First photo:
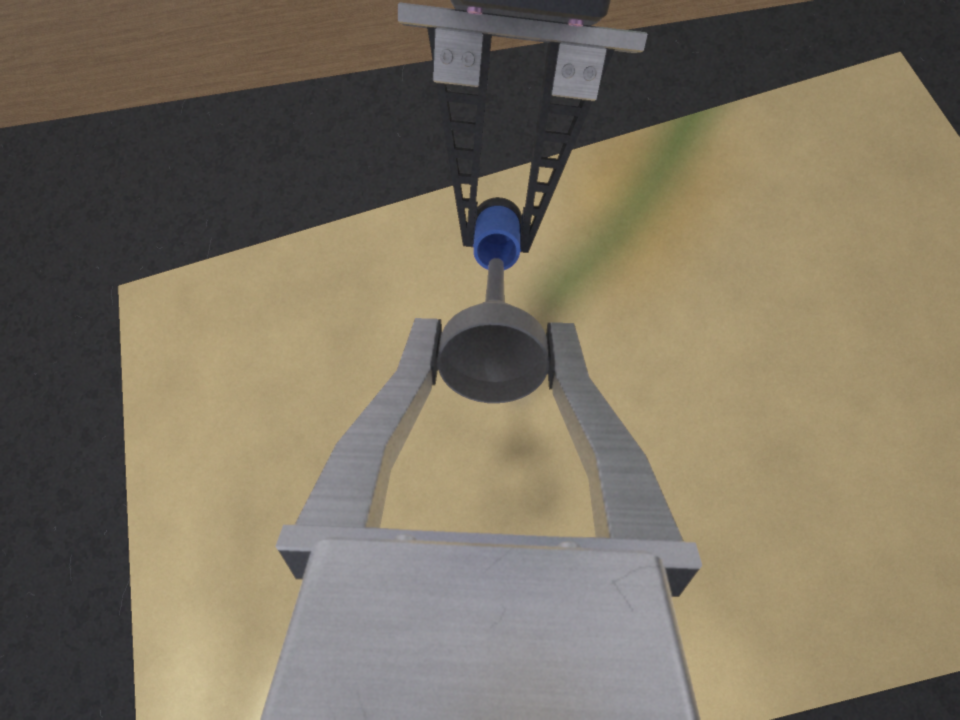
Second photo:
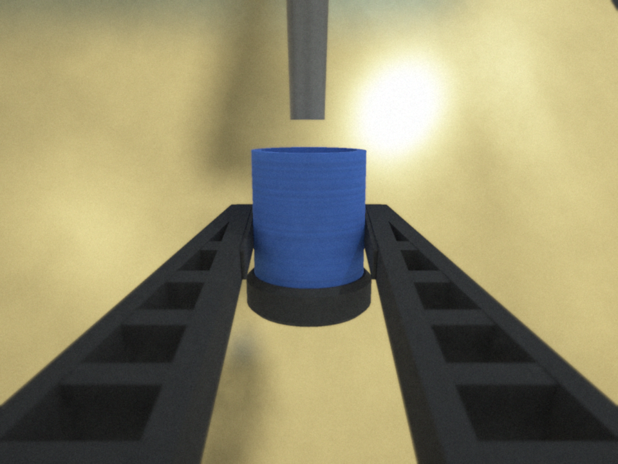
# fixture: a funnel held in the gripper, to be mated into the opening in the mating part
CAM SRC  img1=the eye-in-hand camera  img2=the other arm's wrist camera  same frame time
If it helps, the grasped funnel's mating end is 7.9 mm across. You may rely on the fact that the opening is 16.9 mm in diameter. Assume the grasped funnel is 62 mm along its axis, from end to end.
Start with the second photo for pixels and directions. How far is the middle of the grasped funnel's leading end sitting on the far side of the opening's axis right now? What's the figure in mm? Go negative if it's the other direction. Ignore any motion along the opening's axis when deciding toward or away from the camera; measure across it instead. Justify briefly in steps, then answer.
The second photo: tip at (307, 119), opening at (309, 149)
The first photo: tip at (496, 264), opening at (496, 251)
Let g be the gap along the axis, d the offset away from the second photo's camera, and s the offset to the right in the second photo
s ≈ -0.3 mm
In the second photo it looks 5.3 mm out along the axis: 1.0 g + 0.06 d = 5.3
In the first photo it looks 5.5 mm out along the axis: 0.51 g + 0.86 d - 0.07 s = 5.5
Solving: g = 5.1 mm, d = 3.3 mm
Final answer: 3.3
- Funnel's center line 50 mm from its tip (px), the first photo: (493, 342)
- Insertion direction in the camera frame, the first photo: [0.04, -0.68, 0.73]
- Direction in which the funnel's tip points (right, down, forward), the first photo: [0.04, -0.68, 0.73]
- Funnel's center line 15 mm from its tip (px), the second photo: (307, 30)
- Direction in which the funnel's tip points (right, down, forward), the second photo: [0.00, 0.97, 0.22]
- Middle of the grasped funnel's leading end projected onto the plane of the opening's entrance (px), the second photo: (307, 148)
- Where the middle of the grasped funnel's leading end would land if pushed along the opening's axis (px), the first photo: (496, 258)
